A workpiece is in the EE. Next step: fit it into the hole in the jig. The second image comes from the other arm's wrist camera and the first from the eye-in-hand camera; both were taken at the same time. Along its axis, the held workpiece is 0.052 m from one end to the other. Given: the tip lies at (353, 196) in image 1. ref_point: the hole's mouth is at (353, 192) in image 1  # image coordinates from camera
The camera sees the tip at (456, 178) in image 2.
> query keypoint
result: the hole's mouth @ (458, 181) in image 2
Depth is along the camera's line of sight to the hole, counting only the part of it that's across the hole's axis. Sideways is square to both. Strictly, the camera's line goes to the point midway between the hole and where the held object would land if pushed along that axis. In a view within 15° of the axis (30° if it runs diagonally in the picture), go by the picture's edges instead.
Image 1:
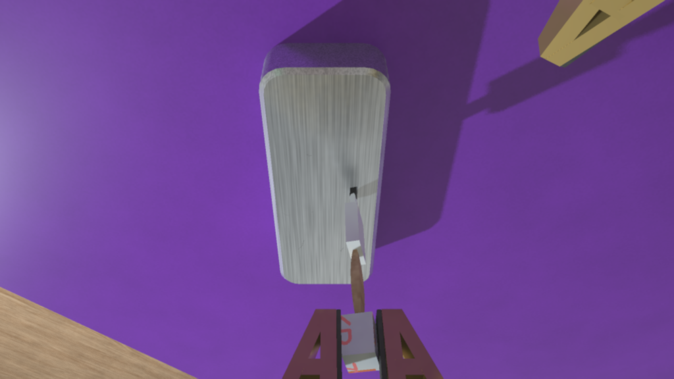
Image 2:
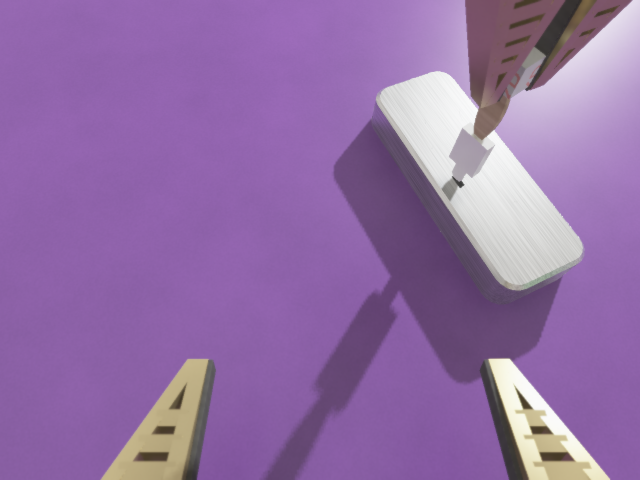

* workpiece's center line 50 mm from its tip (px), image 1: (361, 354)
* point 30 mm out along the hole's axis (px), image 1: (357, 276)
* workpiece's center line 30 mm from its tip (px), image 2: (489, 115)
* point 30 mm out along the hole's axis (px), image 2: (491, 119)
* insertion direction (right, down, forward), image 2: [-0.05, 0.45, 0.89]
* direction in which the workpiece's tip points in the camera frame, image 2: [-0.05, 0.45, 0.89]
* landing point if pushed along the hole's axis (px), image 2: (456, 178)
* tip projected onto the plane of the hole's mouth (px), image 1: (353, 195)
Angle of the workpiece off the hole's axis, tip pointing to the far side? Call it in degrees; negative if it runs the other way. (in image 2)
0
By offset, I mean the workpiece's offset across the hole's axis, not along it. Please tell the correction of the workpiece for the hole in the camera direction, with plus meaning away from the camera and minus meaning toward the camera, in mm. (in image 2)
-1 mm
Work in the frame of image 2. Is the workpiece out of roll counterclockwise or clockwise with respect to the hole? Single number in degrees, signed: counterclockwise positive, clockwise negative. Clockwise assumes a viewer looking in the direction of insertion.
+12
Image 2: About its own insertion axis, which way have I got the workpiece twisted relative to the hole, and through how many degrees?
Counterclockwise, through 12 degrees.
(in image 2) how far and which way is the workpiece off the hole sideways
1 mm left
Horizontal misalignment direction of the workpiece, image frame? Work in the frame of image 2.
left
